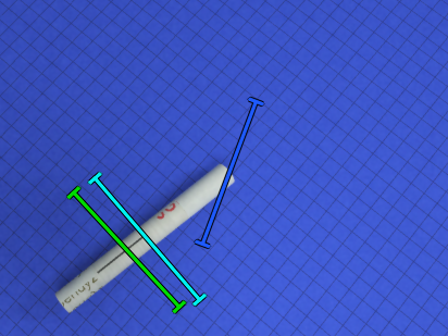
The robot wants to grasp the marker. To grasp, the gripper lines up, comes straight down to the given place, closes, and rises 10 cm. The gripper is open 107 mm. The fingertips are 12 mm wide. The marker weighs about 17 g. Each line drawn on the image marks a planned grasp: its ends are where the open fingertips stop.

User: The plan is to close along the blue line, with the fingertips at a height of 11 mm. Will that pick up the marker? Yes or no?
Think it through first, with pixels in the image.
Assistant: Open fingertips: (202, 244) and (256, 101)
Way in: clear.
The fingers overlap it by 5 mm from their tips.
They only catch its edge, so the first finger pushes it aside.
Answer: No
